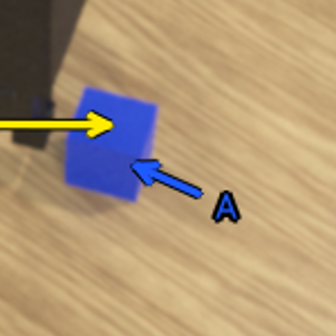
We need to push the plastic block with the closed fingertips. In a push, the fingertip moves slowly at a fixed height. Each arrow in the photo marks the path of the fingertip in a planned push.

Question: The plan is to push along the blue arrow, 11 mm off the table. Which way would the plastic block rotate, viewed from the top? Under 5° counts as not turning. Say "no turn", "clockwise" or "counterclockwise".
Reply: no turn
